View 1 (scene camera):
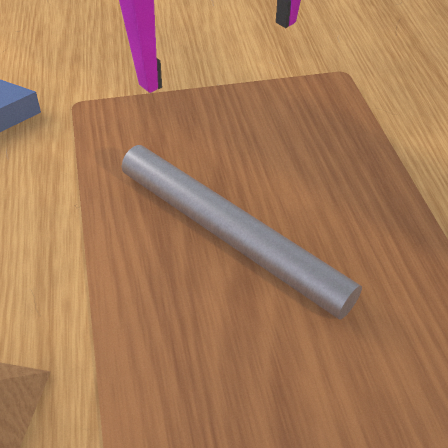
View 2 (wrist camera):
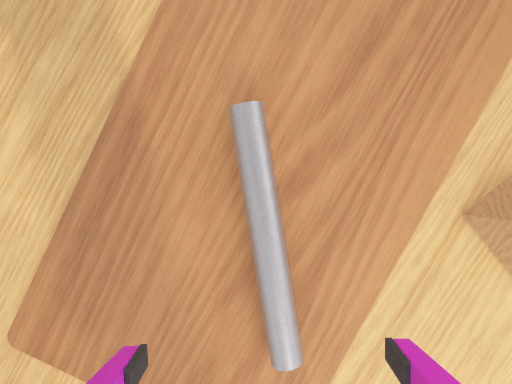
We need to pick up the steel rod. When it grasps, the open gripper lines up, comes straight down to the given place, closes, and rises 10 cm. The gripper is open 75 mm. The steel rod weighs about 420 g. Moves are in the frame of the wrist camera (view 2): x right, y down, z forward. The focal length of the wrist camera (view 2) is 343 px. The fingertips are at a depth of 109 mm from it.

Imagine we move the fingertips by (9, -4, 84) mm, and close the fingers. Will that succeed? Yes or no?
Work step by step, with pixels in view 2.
Open fingertips: (210, 276) and (344, 272)
Their height above the table: 30 mm
Way in: clear.
Between the pads: nothing. They close 10 mm short of it.
Answer: No
